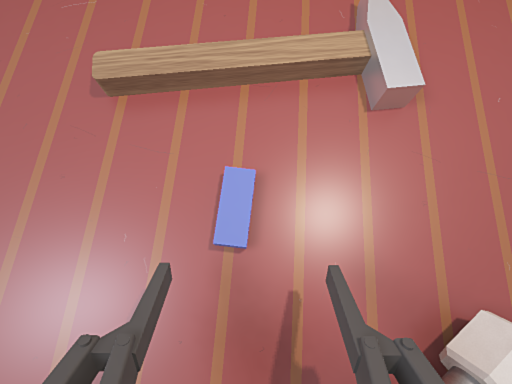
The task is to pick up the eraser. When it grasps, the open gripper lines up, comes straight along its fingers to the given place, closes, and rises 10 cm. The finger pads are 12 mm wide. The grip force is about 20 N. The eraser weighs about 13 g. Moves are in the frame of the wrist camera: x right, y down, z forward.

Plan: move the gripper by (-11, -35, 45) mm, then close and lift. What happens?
It's held firmly, and lifts cleanly.

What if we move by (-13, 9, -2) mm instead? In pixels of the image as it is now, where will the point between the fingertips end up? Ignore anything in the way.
(224, 290)

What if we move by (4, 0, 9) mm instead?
(256, 267)

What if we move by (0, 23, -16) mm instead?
(248, 327)

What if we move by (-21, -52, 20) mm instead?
(216, 179)

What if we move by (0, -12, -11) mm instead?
(248, 254)
